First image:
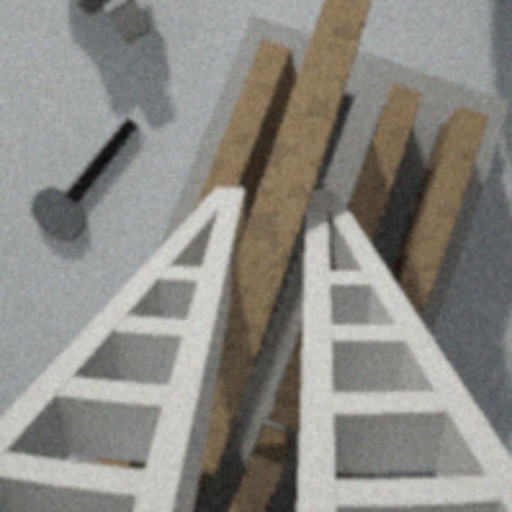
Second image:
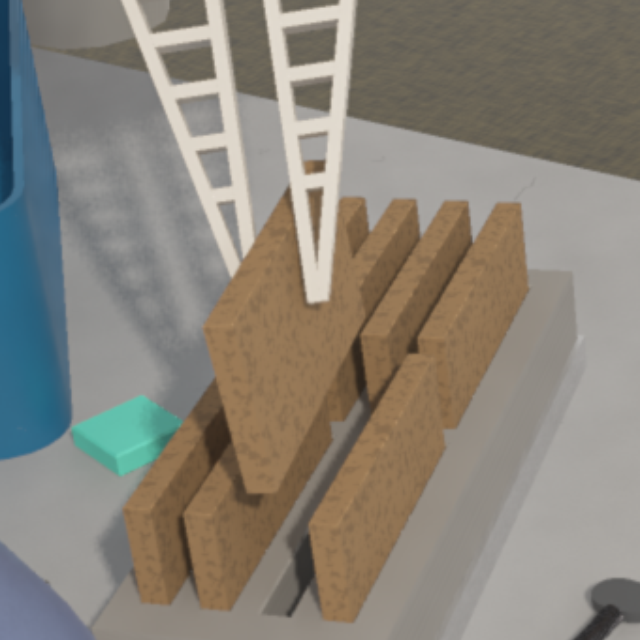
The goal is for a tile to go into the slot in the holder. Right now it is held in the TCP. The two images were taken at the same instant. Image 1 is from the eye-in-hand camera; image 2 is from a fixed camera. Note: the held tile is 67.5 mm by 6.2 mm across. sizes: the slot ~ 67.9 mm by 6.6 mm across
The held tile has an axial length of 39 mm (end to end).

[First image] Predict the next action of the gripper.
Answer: Tilt the tile's back end 4.6° left, pivoting on its leading end. Twist it 2.4° clockwise, as seen from its back end. Then guide it straight in.
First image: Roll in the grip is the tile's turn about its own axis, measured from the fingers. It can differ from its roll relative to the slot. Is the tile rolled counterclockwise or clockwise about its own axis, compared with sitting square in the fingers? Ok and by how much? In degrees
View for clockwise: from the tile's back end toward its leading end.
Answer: Clockwise, 16.9°
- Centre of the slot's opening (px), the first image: (287, 236)
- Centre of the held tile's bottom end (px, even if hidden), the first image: (277, 230)
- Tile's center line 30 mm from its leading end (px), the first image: (278, 217)
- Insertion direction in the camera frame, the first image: [0.09, 0.27, 0.96]
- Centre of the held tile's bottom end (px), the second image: (309, 401)
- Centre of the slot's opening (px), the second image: (327, 522)
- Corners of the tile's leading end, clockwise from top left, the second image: (339, 317), (365, 317), (276, 494), (247, 494)
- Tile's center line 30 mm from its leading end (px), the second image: (278, 275)
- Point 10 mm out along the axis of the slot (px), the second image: (322, 483)
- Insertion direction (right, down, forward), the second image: [0.12, 0.84, 0.53]
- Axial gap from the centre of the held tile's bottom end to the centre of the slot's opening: 3.0 cm
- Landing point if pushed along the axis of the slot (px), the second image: (327, 522)
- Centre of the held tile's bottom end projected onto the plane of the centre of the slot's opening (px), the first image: (288, 236)
